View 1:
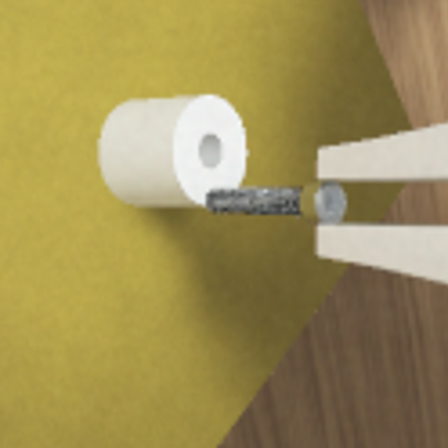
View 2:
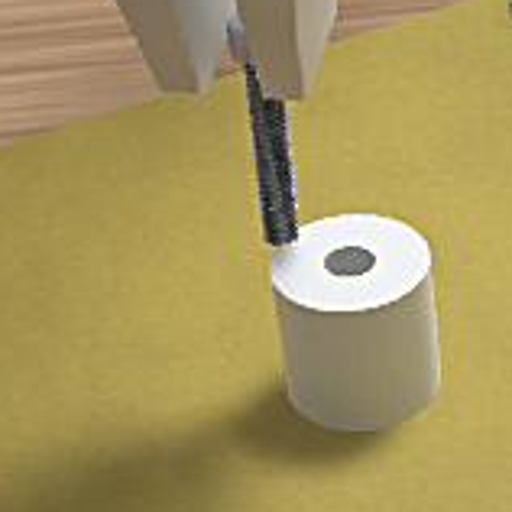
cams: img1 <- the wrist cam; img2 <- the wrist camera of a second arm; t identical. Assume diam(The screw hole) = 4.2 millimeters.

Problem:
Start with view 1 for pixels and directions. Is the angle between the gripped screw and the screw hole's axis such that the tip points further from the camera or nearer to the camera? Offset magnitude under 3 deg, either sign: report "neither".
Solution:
Further
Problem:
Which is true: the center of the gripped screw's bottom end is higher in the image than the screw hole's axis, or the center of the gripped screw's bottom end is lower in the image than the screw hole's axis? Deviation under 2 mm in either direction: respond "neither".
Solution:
Lower
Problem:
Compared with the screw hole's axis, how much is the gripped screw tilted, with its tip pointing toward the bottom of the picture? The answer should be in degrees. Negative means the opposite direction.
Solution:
-0.3
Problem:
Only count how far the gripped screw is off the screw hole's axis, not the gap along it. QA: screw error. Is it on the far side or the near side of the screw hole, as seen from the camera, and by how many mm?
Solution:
Near side, 0.8 mm
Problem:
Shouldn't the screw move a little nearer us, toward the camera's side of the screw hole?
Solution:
No
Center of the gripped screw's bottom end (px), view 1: (214, 199)
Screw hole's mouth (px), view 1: (210, 150)
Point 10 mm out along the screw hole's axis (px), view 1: (277, 149)
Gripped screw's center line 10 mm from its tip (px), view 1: (275, 201)
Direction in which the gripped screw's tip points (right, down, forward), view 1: [-0.67, 0.01, 0.74]
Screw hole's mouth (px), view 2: (349, 261)
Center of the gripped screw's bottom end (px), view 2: (281, 238)
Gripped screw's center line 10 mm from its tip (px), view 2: (269, 124)
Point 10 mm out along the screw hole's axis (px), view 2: (336, 155)
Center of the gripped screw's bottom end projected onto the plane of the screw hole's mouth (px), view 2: (283, 251)
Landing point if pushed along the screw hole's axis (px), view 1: (206, 199)
